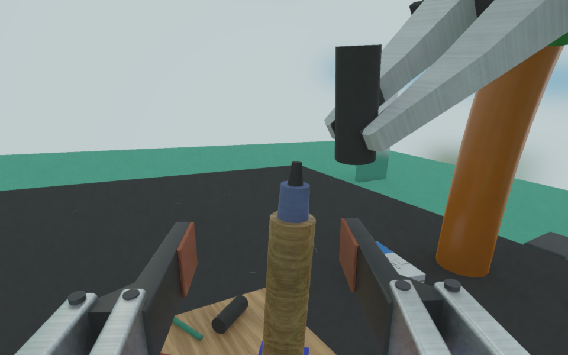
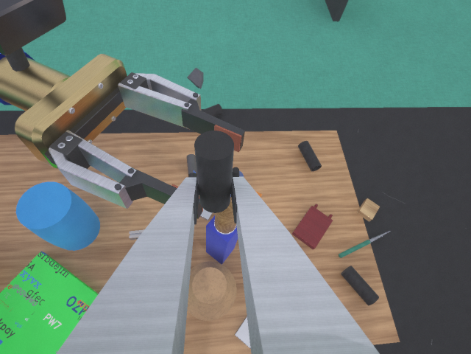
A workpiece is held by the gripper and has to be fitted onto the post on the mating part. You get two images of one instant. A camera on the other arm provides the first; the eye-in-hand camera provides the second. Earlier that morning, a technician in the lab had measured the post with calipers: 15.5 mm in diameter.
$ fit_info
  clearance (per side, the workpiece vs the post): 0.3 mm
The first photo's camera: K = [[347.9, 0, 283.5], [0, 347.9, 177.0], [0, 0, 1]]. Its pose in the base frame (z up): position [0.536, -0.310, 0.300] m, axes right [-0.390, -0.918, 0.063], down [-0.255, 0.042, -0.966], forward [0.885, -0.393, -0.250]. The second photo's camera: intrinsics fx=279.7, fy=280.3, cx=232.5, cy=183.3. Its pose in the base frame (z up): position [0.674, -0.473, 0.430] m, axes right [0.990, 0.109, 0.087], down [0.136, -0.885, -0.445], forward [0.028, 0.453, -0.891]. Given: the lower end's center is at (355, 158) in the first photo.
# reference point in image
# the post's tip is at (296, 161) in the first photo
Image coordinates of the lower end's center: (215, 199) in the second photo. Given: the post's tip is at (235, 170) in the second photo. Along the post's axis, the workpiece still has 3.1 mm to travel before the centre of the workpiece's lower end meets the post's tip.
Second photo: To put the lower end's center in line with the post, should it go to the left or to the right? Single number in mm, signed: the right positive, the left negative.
10.5
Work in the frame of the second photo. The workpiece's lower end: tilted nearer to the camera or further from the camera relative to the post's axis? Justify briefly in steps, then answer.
If it were straight, the workpiece would be seen about 23° from end-on
It's seen about 32° from end-on
Its top leans 32 - 23 = 9° further from the camera, so its lower end points nearer to the camera
Final answer: Nearer
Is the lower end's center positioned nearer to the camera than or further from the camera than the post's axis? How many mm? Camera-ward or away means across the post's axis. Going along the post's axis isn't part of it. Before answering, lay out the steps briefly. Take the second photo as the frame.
The second photo: lower end at (215, 199), post at (235, 170)
The first photo: lower end at (355, 158), post at (296, 161)
Let g be the gap along the axis, d the offset away from the second photo's camera, and s the offset to the right in the second photo
s ≈ -10.5 mm
In the second photo it looks -20.6 mm out along the axis: 0.5 g + 0.87 d + 0.05 s = -20.6
In the first photo it looks 3.3 mm out along the axis: 0.98 g - 0.09 d + 0.18 s = 3.3
Solving: g = 3.0 mm, d = -24.8 mm
Final answer: Nearer, 24.8 mm
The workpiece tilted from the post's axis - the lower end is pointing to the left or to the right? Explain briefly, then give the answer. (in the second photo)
Lower end at (215, 199)
30 mm back along its center line: (214, 170)
If it were straight, that would be at (216, 177)
The difference has a component of 3.3 px to the left
At about 1.89 px/mm, that's 3.3 / 1.89 = 1.7 mm
Its top leans asin(1.7 / 30) = 3° that way, so its lower end points to the right
Final answer: Right
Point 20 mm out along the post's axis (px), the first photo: (300, 118)
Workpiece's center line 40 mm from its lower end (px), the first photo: (357, 69)
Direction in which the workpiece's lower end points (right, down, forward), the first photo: [0.04, 0.93, 0.35]
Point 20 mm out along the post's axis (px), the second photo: (238, 153)
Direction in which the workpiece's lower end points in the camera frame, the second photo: [-0.04, 0.57, 0.82]
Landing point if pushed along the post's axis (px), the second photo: (215, 201)
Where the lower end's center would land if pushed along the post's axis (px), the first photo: (354, 165)
